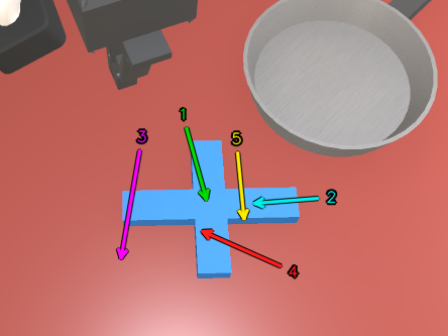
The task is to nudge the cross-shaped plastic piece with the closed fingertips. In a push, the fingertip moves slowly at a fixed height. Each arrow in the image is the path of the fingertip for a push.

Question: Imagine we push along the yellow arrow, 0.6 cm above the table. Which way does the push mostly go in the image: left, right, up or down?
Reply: down

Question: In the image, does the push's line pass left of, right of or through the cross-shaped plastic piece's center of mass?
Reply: Right of it

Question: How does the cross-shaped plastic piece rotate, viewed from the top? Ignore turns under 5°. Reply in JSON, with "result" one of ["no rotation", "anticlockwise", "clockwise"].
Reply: {"result": "clockwise"}
